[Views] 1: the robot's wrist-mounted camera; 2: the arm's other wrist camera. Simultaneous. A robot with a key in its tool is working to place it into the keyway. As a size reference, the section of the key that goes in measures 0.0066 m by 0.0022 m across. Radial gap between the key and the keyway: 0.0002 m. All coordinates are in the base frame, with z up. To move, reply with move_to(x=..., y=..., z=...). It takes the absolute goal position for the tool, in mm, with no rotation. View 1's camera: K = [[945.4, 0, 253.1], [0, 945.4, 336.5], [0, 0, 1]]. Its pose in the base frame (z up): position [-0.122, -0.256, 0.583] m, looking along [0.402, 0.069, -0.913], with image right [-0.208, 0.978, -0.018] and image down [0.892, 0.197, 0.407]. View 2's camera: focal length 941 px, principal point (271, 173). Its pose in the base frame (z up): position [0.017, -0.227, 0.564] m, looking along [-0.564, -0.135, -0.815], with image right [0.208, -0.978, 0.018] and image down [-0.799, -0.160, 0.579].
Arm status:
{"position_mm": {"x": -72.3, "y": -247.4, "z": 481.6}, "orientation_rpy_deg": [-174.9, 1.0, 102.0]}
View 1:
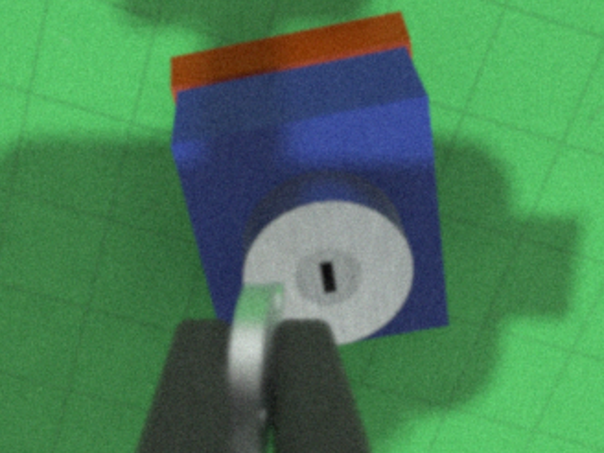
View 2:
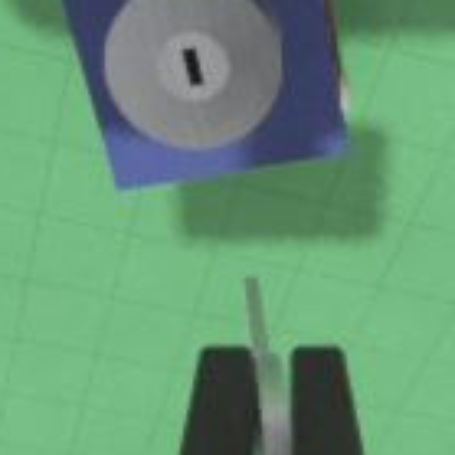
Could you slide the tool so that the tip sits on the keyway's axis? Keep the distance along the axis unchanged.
move_to(x=-54.2, y=-232.1, z=476.9)
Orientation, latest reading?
[-174.9, 1.0, 102.0]
